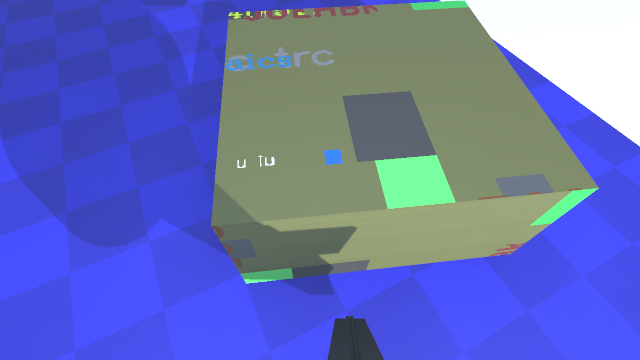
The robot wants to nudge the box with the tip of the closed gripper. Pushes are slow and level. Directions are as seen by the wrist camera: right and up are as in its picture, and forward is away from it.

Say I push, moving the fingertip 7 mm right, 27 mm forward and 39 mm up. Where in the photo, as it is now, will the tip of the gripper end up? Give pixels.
(361, 201)

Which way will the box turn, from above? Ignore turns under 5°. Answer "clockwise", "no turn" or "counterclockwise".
no turn

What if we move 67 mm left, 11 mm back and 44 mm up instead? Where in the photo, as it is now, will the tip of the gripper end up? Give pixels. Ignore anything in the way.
(118, 194)
